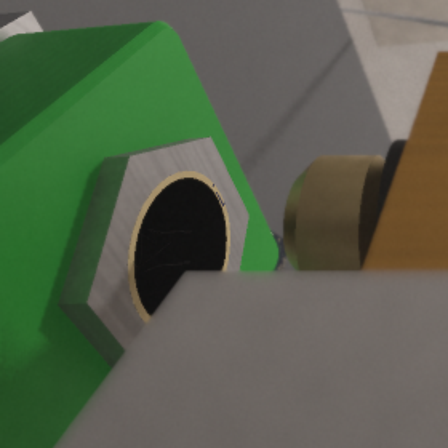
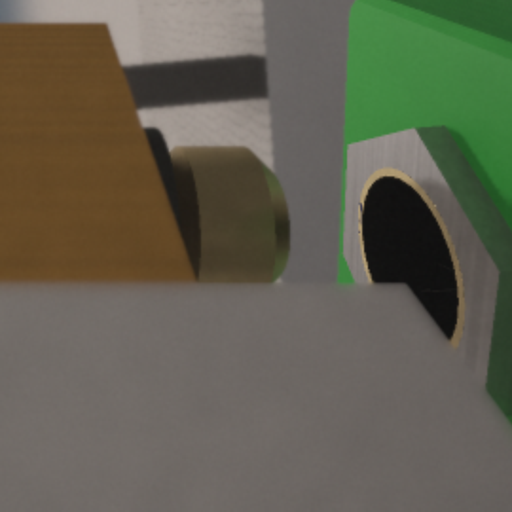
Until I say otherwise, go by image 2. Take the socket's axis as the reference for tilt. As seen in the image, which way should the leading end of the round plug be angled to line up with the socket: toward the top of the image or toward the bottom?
top
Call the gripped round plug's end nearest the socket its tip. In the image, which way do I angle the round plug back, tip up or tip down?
Tip up
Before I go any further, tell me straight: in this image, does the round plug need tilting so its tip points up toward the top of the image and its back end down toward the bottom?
Yes
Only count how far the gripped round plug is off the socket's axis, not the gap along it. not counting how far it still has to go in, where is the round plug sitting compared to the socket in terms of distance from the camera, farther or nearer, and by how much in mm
farther, 4 mm
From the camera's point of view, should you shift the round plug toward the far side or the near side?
The near side
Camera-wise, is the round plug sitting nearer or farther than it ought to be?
farther
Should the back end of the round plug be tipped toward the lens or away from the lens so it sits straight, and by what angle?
Away from the lens, 3.2°
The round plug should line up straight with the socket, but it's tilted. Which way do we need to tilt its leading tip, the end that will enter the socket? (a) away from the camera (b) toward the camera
b
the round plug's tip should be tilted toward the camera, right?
yes
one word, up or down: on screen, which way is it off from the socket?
up
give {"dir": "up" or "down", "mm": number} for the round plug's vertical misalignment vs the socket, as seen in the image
{"dir": "up", "mm": 6}
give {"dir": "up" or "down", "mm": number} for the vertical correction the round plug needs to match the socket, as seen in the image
{"dir": "down", "mm": 6}
